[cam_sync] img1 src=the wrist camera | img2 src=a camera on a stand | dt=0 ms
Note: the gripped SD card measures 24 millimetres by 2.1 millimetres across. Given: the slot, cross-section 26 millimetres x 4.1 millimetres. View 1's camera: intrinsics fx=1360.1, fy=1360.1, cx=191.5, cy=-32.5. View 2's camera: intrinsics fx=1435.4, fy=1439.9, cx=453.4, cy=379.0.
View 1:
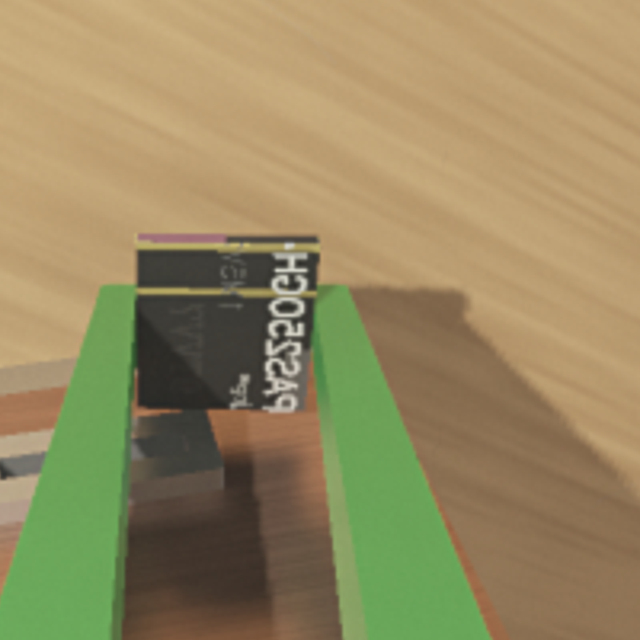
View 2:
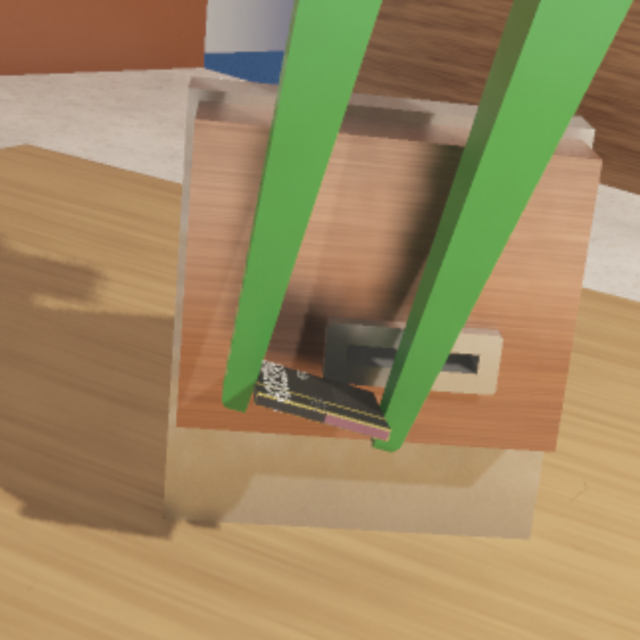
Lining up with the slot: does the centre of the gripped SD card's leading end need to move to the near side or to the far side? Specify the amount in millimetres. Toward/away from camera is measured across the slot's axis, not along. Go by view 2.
0.4 mm to the near side

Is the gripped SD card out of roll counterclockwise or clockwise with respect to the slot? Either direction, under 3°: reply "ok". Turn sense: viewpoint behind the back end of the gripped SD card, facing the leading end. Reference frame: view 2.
Clockwise

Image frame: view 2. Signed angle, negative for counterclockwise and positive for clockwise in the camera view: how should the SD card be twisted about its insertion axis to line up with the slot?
-12°

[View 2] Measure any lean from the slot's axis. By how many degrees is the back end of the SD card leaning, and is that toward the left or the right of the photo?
3°, toward the right.

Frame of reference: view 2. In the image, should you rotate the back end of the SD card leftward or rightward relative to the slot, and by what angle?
Leftward, 3°

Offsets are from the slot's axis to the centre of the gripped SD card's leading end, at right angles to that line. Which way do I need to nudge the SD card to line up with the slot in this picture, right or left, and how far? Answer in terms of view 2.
Right, 19.9 mm

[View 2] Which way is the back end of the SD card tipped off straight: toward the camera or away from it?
The back end is tipped toward the camera.

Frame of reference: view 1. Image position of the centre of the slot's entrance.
[93, 455]

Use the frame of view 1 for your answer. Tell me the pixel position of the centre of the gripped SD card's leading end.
[220, 404]

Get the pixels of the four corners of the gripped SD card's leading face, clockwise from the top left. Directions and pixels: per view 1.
[136, 397], [303, 400], [304, 412], [136, 409]

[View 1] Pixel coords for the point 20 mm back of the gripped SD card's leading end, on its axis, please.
[225, 304]

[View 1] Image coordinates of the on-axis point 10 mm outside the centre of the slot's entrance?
[91, 396]

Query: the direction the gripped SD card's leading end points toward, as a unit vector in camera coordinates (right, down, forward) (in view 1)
[-0.02, 0.85, 0.53]

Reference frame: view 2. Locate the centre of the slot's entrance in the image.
[413, 359]

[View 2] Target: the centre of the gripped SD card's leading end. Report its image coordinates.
[312, 379]

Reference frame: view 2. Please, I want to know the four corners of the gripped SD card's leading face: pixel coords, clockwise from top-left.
[254, 357], [373, 391], [369, 401], [250, 367]

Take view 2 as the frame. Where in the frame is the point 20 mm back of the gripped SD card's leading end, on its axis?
[319, 402]

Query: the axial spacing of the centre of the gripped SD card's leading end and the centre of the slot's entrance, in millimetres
0.5

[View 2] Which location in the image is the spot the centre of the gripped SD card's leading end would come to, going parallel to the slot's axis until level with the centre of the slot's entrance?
[312, 378]

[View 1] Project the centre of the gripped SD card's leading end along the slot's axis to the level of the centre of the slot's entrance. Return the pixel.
[220, 407]
